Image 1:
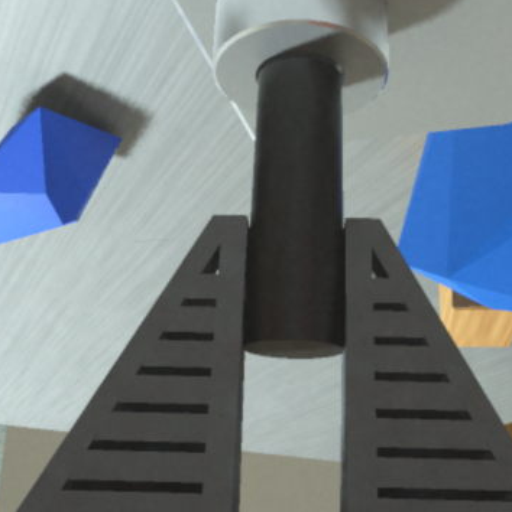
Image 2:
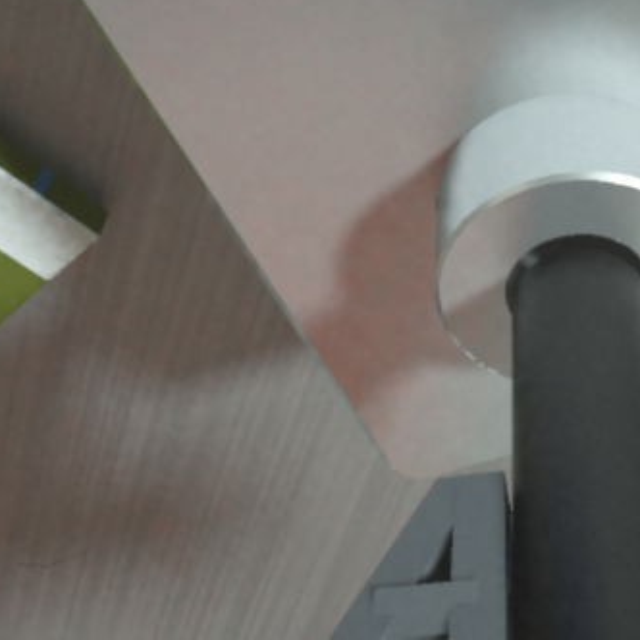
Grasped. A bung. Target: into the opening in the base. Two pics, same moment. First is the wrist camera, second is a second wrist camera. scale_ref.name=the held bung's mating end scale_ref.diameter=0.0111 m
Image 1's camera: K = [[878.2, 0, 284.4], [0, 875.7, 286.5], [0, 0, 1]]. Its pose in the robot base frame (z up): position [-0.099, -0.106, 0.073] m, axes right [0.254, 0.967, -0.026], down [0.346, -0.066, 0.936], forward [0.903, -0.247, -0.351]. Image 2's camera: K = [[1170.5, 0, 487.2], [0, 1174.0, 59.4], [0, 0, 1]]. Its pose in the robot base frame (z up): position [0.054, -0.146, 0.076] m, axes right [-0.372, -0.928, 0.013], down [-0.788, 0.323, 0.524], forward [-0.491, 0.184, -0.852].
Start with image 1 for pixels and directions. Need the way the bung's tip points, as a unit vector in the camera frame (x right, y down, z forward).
[0.03, -0.97, 0.25]

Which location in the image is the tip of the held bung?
(300, 78)

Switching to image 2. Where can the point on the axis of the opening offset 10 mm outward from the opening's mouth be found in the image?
(589, 390)

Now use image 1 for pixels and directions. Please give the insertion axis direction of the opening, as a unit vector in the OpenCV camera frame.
[0.03, -0.94, 0.35]

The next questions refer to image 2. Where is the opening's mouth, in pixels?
(578, 291)

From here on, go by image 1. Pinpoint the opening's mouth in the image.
(300, 77)

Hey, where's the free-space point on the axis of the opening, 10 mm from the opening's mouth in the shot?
(298, 147)

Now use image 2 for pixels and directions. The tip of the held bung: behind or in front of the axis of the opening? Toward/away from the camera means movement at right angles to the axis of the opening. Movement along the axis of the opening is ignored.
behind

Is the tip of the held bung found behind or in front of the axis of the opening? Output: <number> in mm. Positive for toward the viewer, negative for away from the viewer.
-0.8

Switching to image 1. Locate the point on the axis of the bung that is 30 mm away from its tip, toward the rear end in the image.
(294, 311)

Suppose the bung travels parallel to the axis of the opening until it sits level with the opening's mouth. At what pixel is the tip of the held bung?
(300, 74)

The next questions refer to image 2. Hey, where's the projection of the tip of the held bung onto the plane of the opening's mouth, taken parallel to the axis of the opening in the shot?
(579, 298)

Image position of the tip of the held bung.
(579, 305)

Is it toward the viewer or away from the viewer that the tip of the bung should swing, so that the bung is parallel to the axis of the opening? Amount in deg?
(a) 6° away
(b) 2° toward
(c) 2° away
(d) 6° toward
d

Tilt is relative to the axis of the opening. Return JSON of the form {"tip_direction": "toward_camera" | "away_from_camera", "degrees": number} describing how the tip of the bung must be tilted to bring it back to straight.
{"tip_direction": "toward_camera", "degrees": 6}
